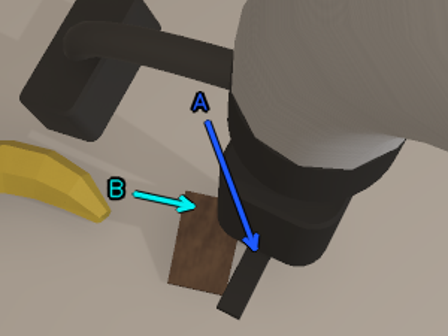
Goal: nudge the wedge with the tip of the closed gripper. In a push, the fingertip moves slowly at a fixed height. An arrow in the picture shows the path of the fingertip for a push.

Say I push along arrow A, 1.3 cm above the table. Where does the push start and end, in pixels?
From (207, 122) to (254, 248)

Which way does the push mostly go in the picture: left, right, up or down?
down

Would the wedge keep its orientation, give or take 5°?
No.
